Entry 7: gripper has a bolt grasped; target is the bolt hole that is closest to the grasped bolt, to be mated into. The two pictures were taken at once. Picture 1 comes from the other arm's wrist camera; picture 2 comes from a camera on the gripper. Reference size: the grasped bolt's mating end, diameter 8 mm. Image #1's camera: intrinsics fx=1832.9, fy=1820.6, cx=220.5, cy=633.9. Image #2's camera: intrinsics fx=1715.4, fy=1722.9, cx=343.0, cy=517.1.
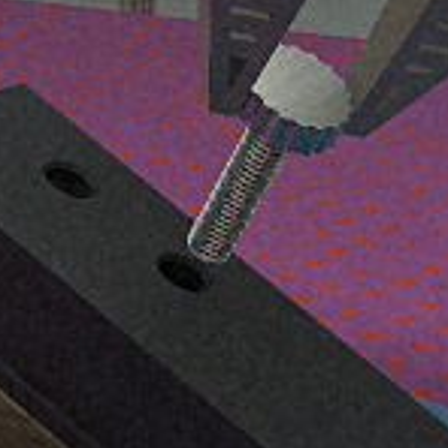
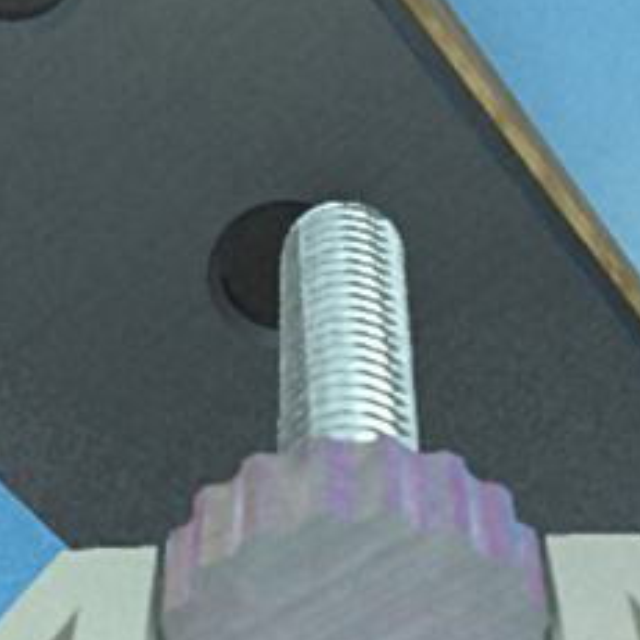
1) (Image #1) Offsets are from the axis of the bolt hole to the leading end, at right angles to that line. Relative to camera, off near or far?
Far
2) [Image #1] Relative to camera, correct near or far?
Near
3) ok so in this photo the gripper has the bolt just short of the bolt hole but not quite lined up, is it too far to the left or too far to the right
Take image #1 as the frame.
too far to the right
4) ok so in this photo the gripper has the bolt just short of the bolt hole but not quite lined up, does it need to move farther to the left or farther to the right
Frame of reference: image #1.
farther to the left
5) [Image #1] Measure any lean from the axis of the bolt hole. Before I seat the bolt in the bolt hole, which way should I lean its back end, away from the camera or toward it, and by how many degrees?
Away from the camera, by 10 degrees.
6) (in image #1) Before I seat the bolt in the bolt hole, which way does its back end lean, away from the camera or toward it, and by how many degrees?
Toward the camera, by 10 degrees.
